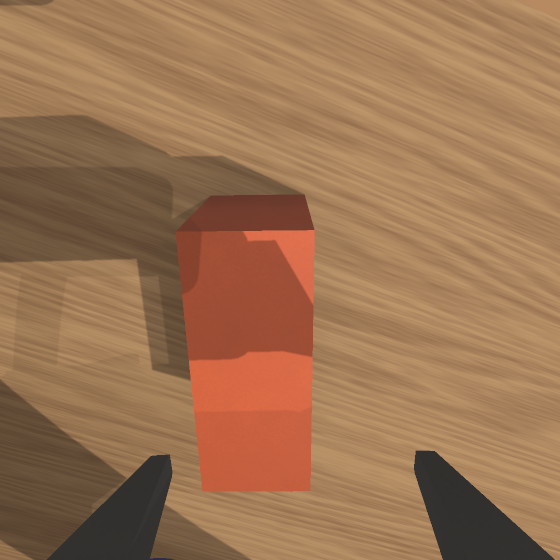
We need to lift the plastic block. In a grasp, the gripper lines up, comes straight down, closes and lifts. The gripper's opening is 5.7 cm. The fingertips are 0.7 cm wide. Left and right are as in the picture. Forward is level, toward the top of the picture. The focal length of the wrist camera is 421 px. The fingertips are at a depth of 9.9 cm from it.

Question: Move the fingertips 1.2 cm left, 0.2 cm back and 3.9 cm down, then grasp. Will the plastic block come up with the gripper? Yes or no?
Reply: Yes

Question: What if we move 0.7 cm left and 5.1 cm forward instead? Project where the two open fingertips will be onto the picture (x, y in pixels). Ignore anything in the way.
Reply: [109, 256] and [406, 249]

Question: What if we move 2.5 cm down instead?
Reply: [192, 397] and [389, 393]

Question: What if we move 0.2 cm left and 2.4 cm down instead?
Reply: [184, 400] and [383, 396]
